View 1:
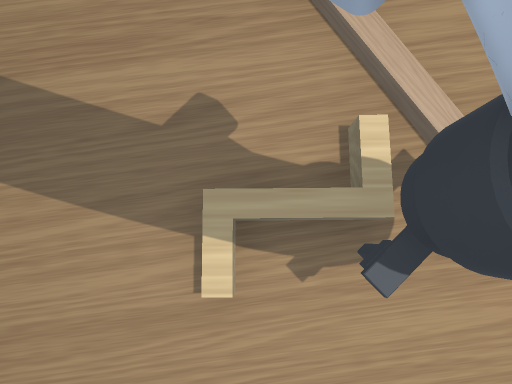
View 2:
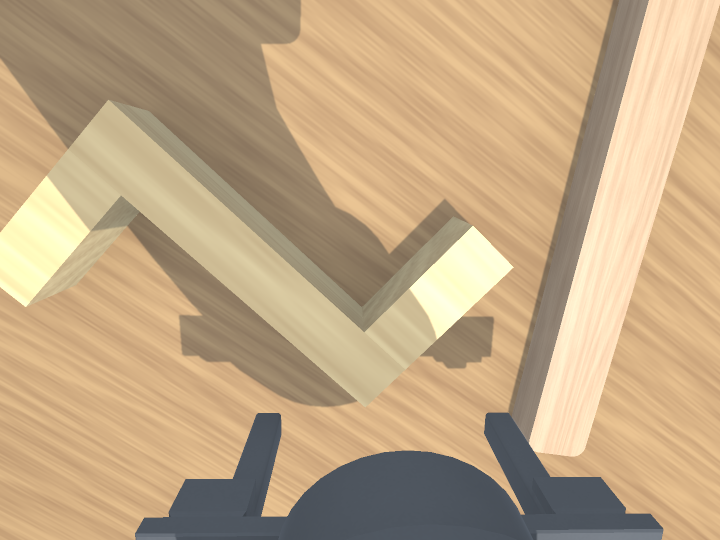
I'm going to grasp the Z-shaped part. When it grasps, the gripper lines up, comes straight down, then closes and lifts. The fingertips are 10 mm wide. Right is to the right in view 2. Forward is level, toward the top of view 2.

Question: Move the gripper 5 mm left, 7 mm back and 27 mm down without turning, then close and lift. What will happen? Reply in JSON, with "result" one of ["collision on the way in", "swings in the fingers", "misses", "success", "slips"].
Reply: {"result": "misses"}

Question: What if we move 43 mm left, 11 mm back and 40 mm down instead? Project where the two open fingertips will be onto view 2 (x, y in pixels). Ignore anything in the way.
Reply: [200, 397] and [363, 397]

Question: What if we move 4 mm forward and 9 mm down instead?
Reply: [285, 401] and [477, 400]

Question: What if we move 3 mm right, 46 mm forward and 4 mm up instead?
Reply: [285, 305] and [505, 306]

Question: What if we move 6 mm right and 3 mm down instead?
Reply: [298, 417] and [496, 417]

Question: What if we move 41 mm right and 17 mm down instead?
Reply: [388, 398] and [569, 398]
